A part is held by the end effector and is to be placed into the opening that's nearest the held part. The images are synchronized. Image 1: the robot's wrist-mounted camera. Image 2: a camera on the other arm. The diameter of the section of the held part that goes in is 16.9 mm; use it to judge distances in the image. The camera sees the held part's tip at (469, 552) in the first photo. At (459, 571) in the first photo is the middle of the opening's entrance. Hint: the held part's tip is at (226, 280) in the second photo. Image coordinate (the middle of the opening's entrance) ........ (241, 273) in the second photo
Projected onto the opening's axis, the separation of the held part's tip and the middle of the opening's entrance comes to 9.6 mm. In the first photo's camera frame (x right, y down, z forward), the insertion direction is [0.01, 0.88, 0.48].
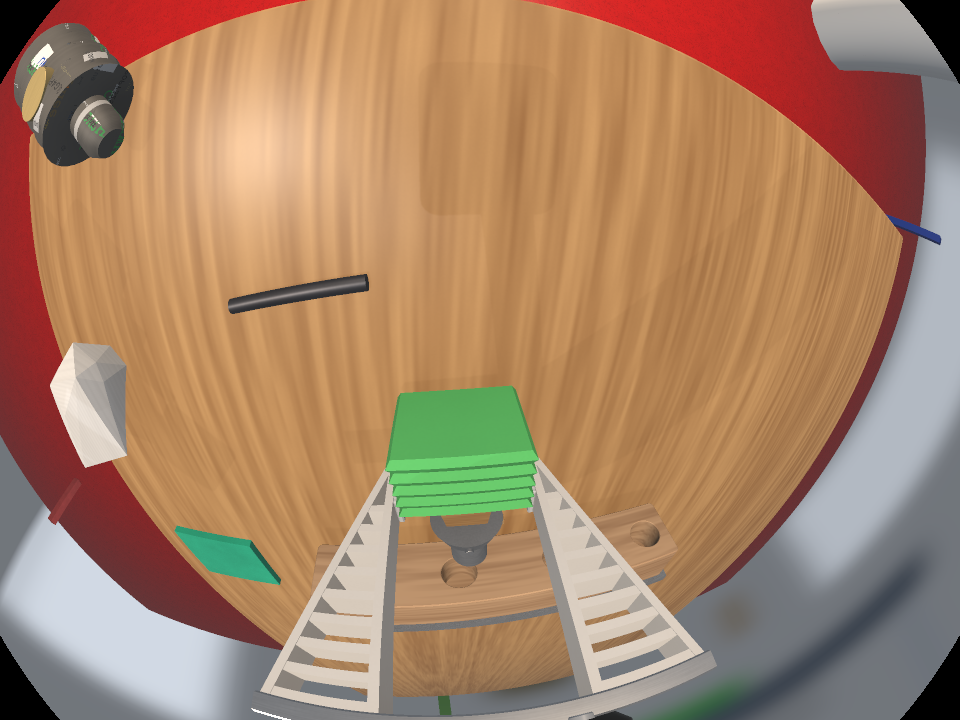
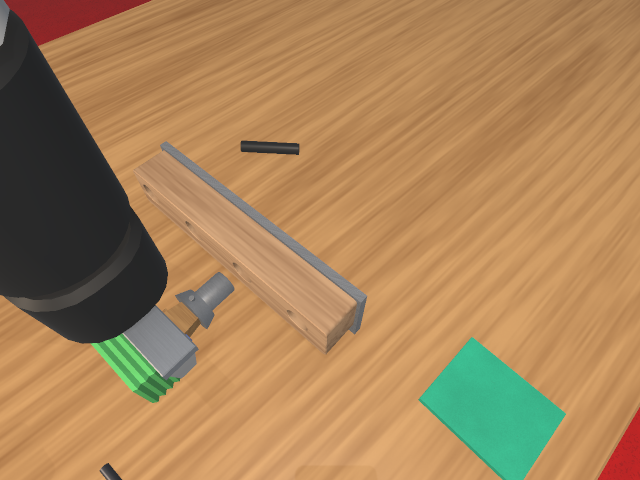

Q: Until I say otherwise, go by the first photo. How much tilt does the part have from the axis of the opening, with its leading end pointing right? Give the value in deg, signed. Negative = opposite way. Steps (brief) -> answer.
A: Leading end at (469, 552)
50 mm back along its center line: (463, 487)
If it were straight, that would be at (465, 488)
The difference has a component of 1.4 px left
At about 2.66 px/mm, that's 1.4 / 2.66 = 0.5 mm
Its tail end leans asin(0.5 / 50) = 1° that way, so its leading end points right
Answer: 1
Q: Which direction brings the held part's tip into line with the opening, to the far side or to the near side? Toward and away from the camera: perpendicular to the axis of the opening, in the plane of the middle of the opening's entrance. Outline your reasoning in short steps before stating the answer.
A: The first photo: leading end at (469, 552), opening at (459, 571)
The second photo: leading end at (226, 280), opening at (241, 273)
Let g be the gap along the axis, d the offset away from the first photo's camera, and s the offset to the right in the first photo
s ≈ 6.0 mm
In the first photo it looks 9.1 mm out along the axis: 0.44 g + 0.9 d - 0.03 s = 9.1
In the second photo it looks 11.1 mm out along the axis: 0.97 g + 0.21 d + 0.1 s = 11.1
Solving: g = 9.6 mm, d = 5.6 mm
Answer: Near side
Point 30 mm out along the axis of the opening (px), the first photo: (455, 542)
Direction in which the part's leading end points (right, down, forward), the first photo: [0.02, 0.88, 0.47]
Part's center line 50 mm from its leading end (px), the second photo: (167, 334)
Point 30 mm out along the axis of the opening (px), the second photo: (207, 303)
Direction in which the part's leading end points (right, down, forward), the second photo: [0.66, -0.63, 0.41]
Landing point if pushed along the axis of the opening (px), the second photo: (237, 271)
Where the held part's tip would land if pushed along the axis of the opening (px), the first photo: (470, 561)
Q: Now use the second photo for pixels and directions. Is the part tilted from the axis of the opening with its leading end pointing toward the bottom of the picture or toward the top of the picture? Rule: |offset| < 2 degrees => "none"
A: none
